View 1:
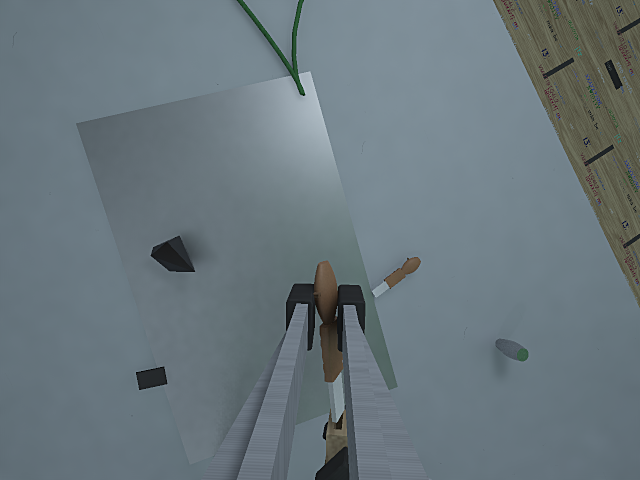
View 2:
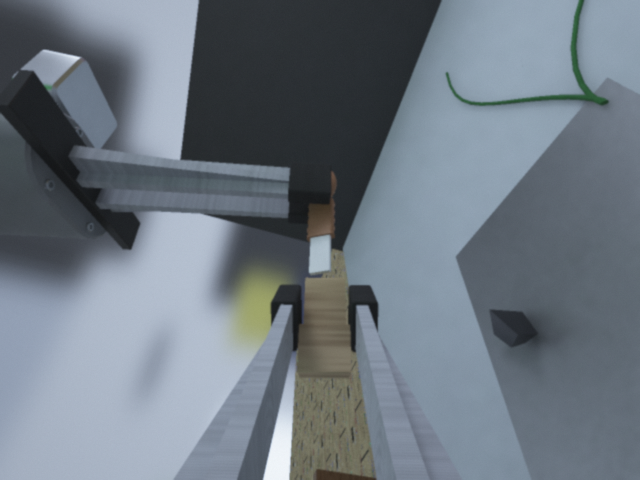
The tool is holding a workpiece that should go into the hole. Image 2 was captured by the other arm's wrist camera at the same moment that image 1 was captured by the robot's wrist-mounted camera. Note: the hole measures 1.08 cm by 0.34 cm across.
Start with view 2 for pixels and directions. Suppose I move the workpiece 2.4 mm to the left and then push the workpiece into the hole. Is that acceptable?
Not yet. That move goes the wrong way. Tilt the workpiece's tail end 6° nearer to the camera, pivoting on its tip. Turn it 17° anticlockwise, as seen from its tail end. Shift the workpiece 2.4 mm to the right. Then guide it straight in.
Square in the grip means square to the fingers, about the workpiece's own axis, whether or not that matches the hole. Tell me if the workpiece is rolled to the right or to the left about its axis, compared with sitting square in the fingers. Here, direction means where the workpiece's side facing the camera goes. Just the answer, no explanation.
left
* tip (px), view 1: (338, 415)
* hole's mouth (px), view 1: (338, 420)
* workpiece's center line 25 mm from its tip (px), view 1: (333, 361)
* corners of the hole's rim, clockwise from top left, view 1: (335, 412), (343, 413), (341, 429), (333, 429)
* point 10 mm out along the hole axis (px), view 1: (338, 400)
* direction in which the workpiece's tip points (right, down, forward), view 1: [0.10, 0.99, 0.14]
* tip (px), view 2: (319, 272)
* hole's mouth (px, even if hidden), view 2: (325, 281)
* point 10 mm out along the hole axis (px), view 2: (325, 261)
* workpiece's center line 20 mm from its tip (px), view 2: (320, 236)
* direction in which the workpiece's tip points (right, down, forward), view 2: [-0.02, 0.80, -0.60]
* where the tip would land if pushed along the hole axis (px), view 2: (319, 281)
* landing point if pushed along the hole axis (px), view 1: (338, 424)
